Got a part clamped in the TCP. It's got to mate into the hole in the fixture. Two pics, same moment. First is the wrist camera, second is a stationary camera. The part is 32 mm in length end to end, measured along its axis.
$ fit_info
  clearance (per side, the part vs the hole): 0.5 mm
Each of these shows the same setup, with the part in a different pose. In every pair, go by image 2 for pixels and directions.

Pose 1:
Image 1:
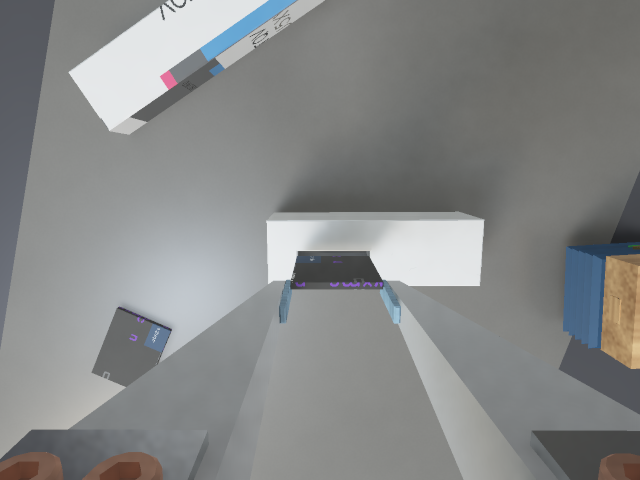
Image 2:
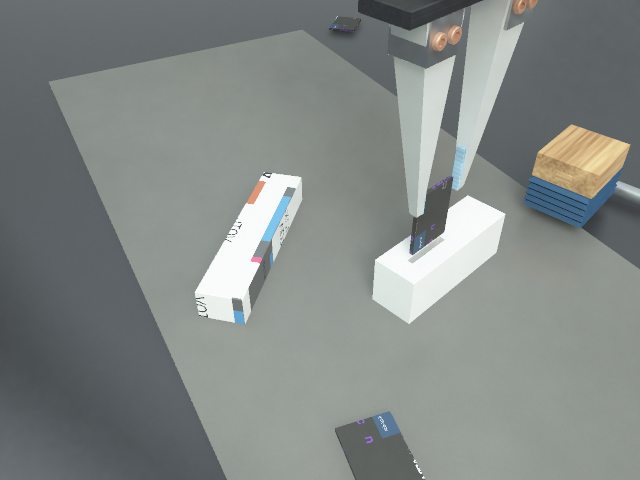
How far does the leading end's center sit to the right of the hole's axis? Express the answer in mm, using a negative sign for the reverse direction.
-0.1
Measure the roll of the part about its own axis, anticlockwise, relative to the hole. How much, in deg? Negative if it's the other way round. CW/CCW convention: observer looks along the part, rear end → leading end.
0
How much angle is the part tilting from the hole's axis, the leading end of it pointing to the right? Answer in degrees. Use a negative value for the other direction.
0
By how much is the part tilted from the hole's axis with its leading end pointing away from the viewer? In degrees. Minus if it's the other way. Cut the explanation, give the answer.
0
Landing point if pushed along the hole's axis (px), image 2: (426, 249)
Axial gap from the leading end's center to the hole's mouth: 4.3 mm

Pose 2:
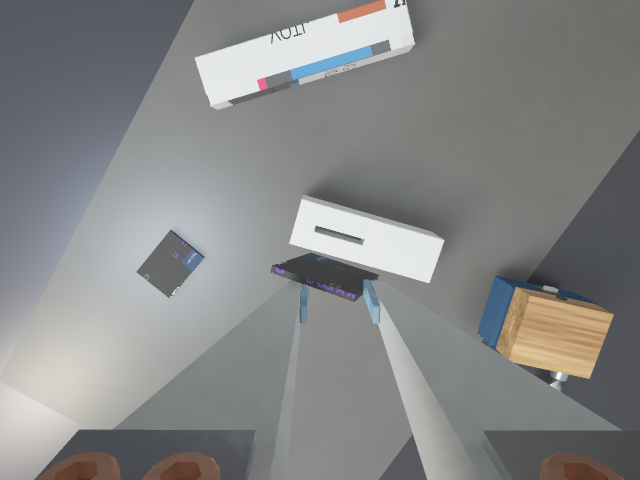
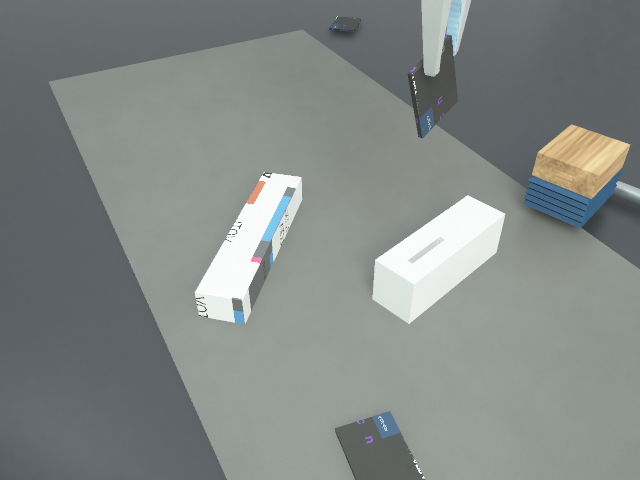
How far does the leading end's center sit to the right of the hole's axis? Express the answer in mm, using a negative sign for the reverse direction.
-2.4
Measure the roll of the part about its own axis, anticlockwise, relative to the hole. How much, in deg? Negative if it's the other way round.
2
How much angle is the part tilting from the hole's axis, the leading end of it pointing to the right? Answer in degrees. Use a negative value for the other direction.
11
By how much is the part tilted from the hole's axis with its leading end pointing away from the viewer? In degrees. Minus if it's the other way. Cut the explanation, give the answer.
16
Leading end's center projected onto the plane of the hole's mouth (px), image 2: (421, 250)
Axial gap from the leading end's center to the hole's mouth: 69.5 mm

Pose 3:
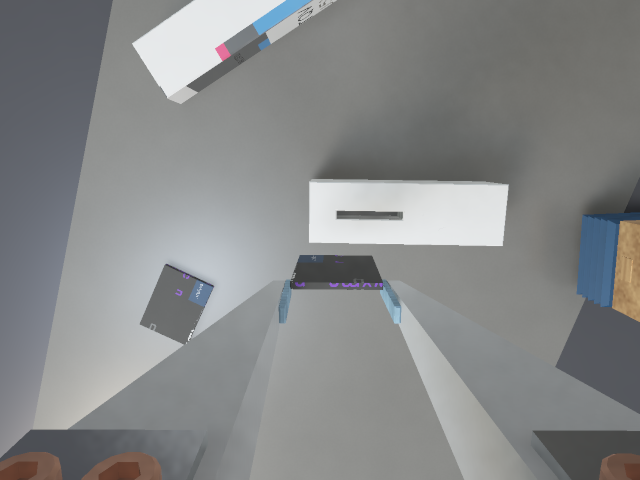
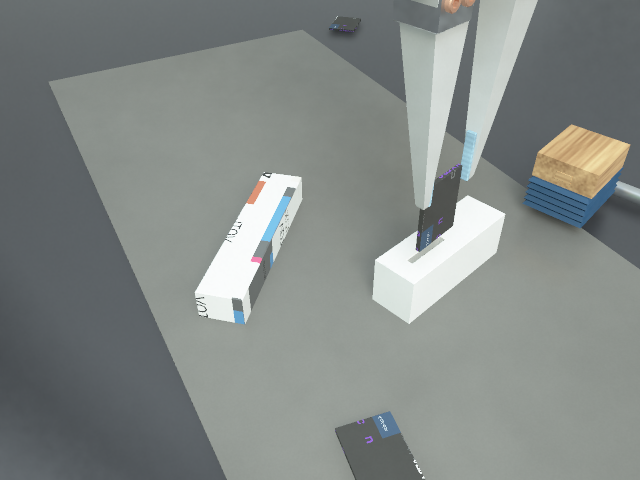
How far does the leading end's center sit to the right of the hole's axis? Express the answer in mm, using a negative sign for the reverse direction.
2.9
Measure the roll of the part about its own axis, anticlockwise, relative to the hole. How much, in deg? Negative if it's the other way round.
1
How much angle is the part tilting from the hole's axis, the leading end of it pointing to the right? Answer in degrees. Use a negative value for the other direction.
1
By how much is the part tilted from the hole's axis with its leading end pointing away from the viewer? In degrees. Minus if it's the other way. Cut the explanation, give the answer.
1
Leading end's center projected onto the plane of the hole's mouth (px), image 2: (429, 274)
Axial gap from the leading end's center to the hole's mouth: 21.4 mm

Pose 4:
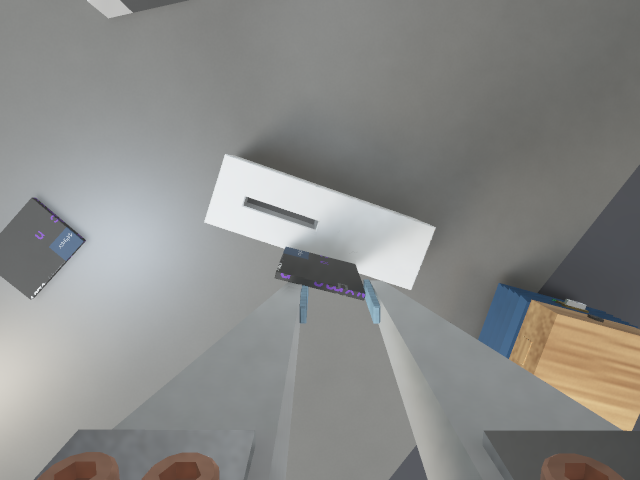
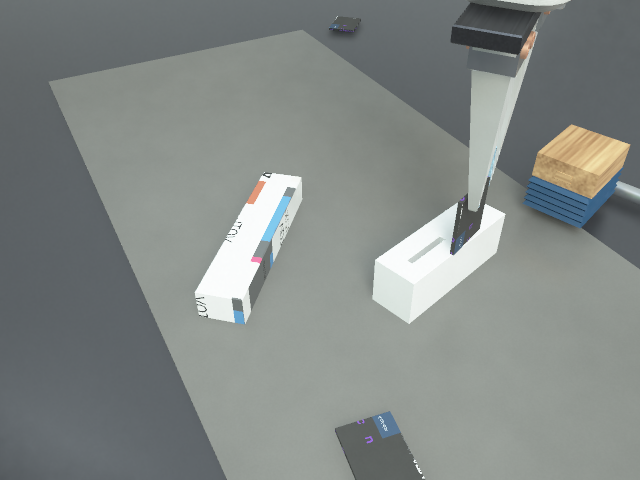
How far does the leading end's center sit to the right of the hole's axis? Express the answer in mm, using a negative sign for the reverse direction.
17.2
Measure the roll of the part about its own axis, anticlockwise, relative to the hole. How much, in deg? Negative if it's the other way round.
5
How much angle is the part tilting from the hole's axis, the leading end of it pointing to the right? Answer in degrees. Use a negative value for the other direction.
0
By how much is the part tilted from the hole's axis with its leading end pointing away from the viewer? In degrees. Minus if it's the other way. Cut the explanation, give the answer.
4
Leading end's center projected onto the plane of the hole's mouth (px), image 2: (464, 242)
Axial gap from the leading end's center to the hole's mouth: 0.9 mm

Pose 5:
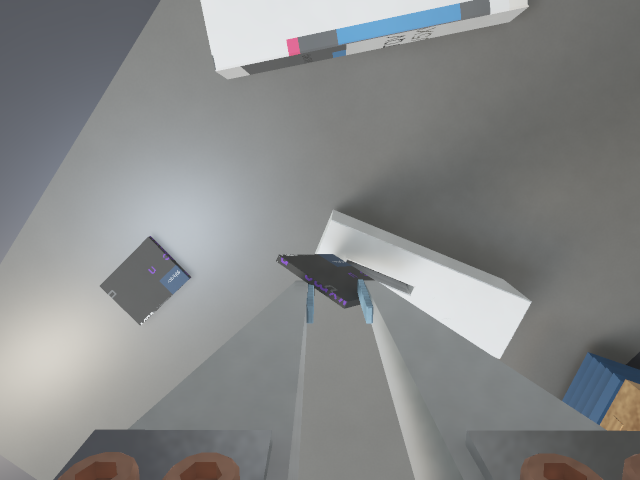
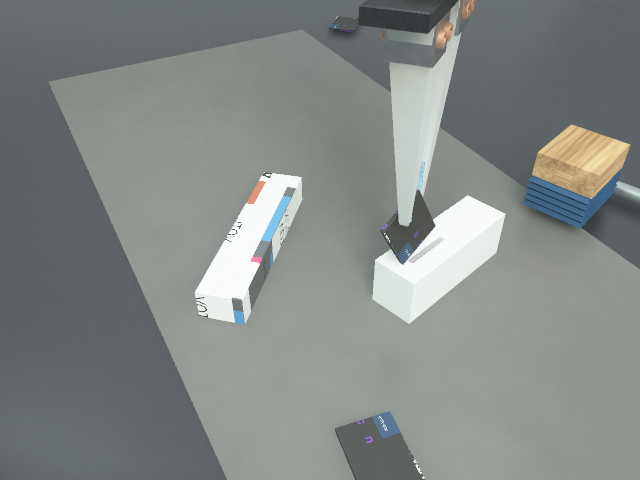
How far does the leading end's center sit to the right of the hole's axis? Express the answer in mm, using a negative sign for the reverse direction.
-4.2
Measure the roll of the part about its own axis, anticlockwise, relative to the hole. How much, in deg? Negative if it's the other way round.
-3
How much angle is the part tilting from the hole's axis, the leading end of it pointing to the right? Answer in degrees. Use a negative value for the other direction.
17
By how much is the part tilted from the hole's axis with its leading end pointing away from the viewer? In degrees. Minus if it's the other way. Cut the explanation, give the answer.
25
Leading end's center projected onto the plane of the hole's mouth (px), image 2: (416, 256)
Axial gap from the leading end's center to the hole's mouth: 7.1 mm

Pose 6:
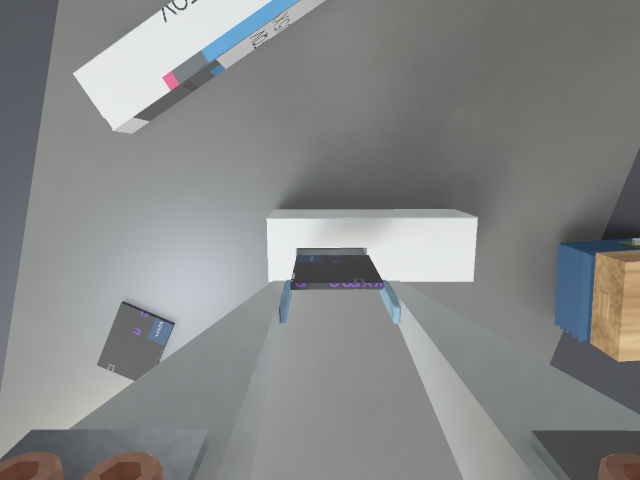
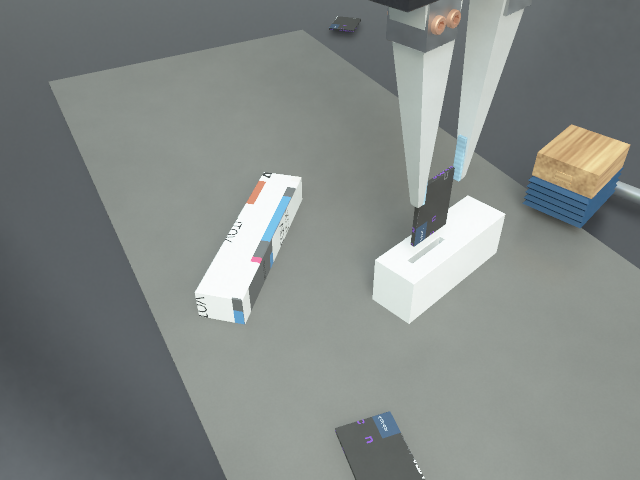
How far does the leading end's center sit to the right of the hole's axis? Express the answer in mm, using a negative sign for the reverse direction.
0.0
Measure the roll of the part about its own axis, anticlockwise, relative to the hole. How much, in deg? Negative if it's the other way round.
0
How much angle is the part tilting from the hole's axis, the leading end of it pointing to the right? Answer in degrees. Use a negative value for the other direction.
0
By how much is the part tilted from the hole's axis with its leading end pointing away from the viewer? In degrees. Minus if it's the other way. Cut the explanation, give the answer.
0
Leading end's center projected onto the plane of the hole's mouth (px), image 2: (426, 249)
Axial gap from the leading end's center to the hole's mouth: 9.0 mm
